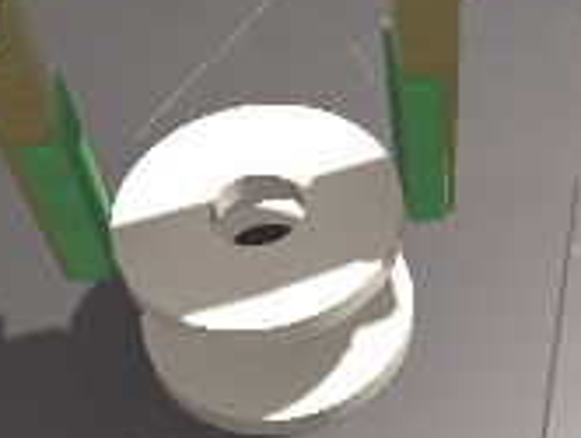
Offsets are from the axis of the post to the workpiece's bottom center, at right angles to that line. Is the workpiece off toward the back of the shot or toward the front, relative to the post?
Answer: Toward the back

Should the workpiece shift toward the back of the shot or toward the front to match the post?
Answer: Toward the front
